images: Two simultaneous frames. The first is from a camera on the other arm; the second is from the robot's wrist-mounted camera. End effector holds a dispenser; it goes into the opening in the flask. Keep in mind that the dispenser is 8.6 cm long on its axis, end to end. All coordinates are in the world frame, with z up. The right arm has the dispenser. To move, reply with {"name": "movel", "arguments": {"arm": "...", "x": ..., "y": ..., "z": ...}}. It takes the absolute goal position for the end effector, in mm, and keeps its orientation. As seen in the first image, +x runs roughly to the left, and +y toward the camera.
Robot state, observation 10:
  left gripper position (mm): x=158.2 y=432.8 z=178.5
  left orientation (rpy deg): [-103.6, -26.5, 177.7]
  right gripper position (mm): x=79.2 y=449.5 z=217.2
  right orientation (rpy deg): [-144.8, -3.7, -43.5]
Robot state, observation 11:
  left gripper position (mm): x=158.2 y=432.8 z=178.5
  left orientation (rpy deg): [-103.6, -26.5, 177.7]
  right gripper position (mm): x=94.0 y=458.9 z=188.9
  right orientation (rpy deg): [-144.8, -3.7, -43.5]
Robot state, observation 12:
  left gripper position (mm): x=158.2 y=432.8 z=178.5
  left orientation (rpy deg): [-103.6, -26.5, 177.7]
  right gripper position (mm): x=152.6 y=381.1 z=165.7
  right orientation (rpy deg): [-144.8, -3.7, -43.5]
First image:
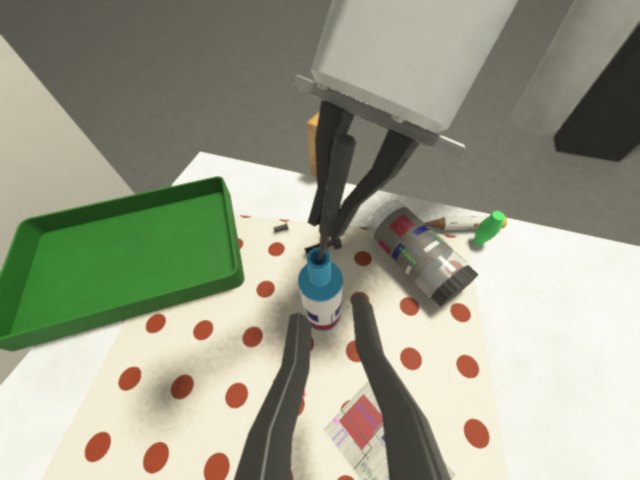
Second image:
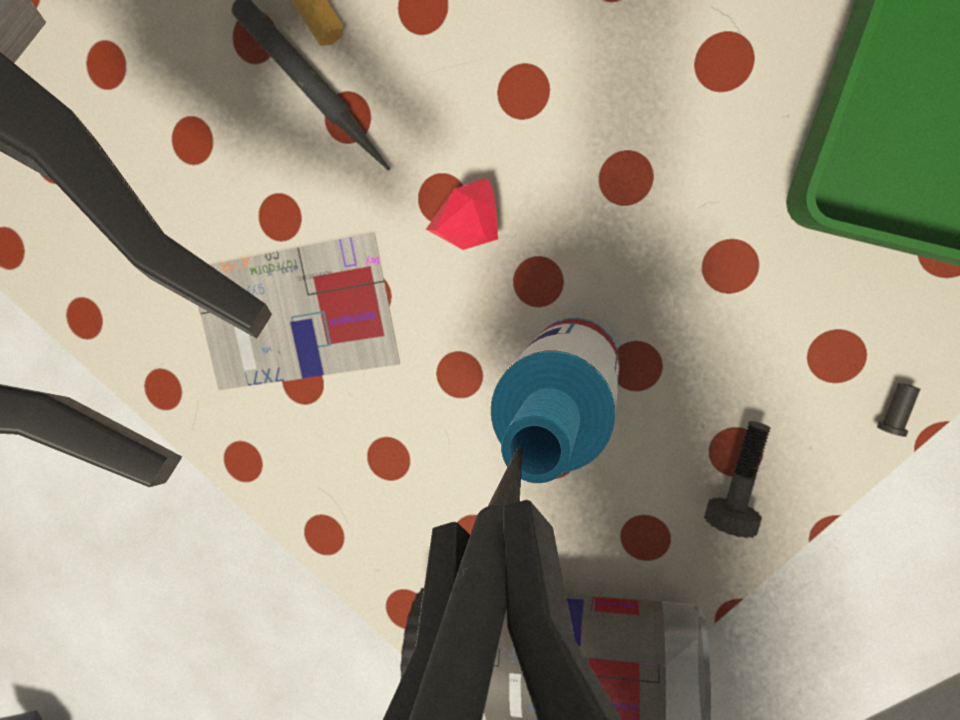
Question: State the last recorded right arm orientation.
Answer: [-144.8, -3.7, -43.5]
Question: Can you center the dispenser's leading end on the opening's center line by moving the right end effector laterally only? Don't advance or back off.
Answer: {"name": "movel", "arguments": {"arm": "right", "x": 153.0, "y": 377.9, "z": 165.7}}
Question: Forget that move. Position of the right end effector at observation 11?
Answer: x=94.0 y=458.9 z=188.9
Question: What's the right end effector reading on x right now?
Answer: 152.6 mm
